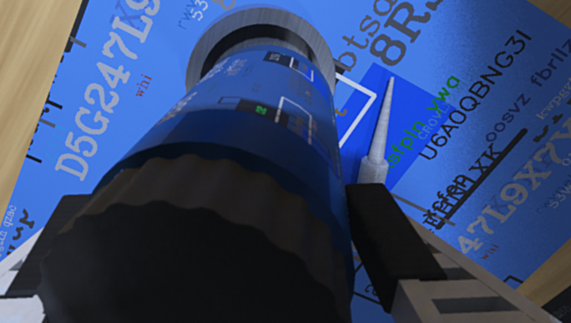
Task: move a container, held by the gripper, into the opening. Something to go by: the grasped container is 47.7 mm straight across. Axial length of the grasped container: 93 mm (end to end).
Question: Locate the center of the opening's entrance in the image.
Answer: (260, 85)

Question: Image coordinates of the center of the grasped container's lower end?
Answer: (265, 109)

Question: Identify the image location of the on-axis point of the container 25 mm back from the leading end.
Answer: (255, 138)

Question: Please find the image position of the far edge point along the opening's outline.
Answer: (276, 138)

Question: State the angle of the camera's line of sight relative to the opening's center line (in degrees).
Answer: 17.7

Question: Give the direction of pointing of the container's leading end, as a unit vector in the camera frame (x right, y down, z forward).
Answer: [0.22, -0.37, 0.90]

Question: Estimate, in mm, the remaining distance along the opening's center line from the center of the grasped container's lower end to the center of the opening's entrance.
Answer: 24 mm

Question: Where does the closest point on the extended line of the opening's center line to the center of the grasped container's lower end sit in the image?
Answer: (266, 105)

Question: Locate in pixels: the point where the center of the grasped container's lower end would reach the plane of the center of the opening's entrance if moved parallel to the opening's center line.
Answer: (259, 89)

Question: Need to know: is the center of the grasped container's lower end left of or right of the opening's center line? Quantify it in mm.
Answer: 1 mm left

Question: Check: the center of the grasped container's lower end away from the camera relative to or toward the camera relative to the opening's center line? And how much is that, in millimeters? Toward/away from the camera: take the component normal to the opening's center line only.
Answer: 1 mm away

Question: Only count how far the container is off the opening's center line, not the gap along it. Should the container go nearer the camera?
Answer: Yes
